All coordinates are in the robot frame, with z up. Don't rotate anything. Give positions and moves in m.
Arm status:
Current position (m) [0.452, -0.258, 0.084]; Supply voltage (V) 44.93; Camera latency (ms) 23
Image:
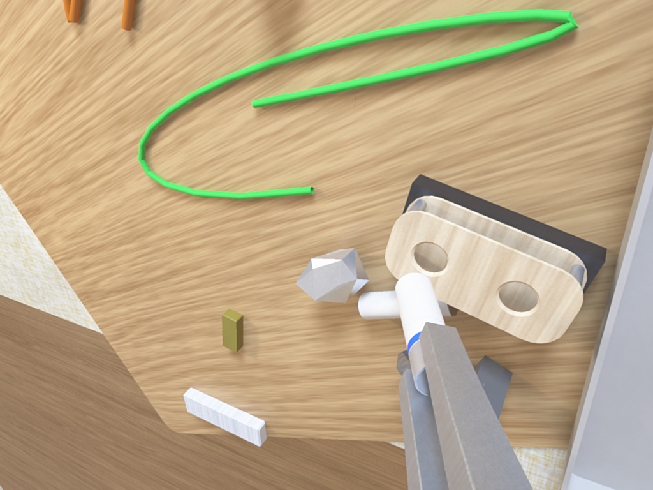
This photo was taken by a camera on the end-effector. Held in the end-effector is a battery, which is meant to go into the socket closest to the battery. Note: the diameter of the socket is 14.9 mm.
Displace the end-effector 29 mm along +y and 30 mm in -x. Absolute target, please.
[0.422, -0.229, 0.084]

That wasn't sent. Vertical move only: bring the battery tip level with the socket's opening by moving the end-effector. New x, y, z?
[0.452, -0.258, 0.062]
